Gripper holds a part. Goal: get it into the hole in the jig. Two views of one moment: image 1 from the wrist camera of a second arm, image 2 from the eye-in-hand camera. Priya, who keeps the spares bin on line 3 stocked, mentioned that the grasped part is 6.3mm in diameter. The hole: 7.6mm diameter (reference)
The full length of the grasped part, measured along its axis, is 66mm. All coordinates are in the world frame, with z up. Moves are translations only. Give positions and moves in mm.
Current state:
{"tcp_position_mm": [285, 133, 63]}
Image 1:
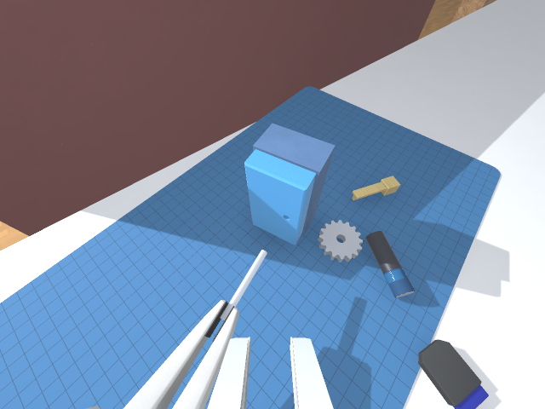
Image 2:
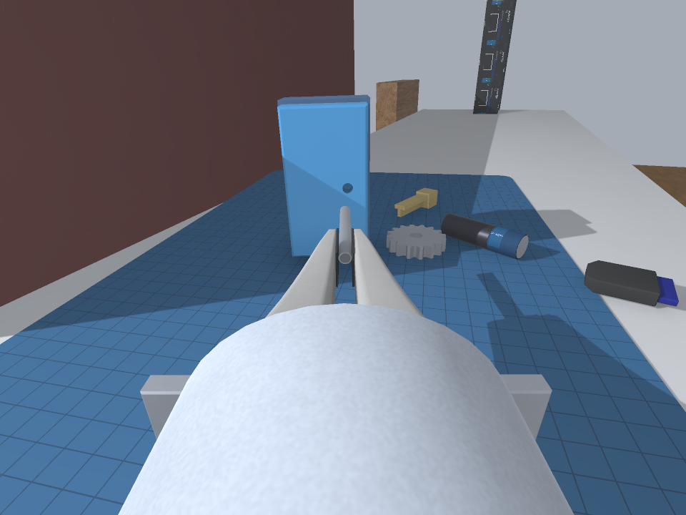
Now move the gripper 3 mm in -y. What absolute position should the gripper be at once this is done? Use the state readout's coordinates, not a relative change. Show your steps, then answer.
Now at [285, 133, 63]
Move by [0, -3, 0]
x: 285 + 0 = 285
y: 133 - 3 = 130
z: 63 + 0 = 63
=> [285, 130, 63]
